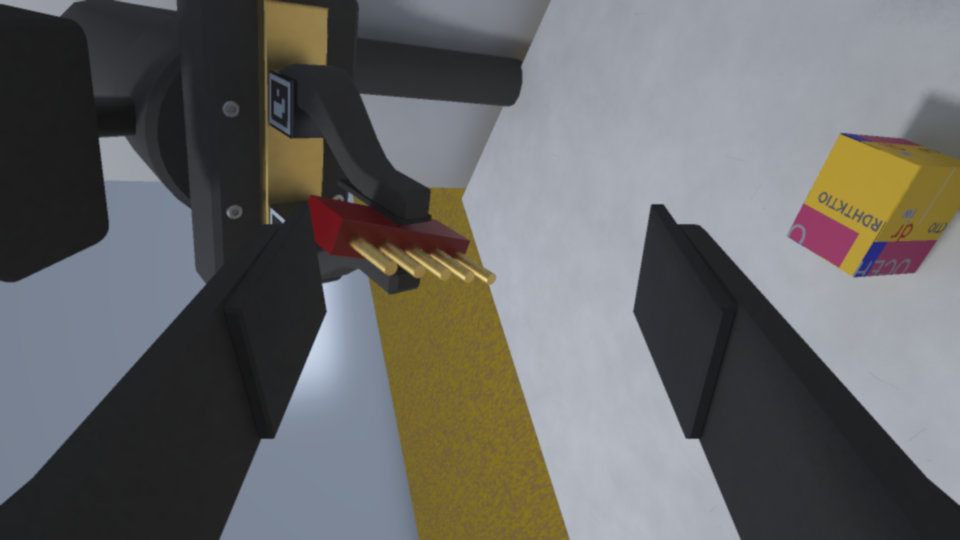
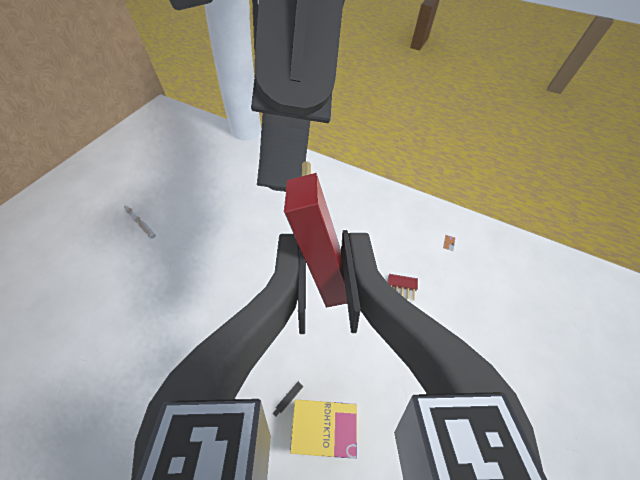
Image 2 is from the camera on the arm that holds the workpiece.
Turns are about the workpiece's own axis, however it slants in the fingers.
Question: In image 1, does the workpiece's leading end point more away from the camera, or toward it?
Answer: Toward

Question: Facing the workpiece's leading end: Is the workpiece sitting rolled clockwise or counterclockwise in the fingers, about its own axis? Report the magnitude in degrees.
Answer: 16 degrees clockwise

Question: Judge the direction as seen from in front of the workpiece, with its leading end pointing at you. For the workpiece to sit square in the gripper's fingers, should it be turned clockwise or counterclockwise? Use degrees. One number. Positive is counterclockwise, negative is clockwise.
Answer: 16

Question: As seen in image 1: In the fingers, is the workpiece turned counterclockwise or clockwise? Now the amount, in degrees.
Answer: 16 degrees clockwise

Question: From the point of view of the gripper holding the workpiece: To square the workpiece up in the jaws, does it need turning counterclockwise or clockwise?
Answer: Clockwise
